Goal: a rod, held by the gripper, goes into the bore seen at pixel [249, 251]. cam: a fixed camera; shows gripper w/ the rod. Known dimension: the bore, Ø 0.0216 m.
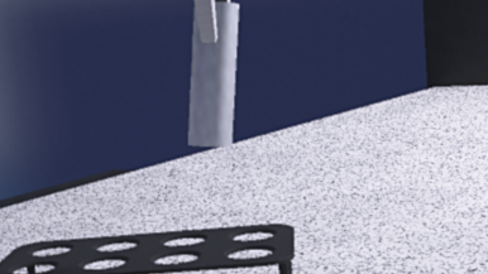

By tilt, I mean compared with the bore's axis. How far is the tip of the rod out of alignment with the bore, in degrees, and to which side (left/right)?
8.3 degrees, left

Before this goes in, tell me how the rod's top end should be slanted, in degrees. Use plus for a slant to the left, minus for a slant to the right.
+8.3°

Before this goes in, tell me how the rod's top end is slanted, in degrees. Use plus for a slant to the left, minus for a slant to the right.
-8.3°

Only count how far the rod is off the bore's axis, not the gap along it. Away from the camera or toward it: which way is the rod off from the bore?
away

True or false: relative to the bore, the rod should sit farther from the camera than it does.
False

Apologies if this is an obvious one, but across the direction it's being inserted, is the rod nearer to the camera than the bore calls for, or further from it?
further

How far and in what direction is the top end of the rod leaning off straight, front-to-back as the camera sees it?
5.6° away from the camera

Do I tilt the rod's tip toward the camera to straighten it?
No.

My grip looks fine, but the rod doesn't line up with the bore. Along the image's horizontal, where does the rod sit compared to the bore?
To the left of it.

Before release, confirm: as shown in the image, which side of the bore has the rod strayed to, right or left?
Left

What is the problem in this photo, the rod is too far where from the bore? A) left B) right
A
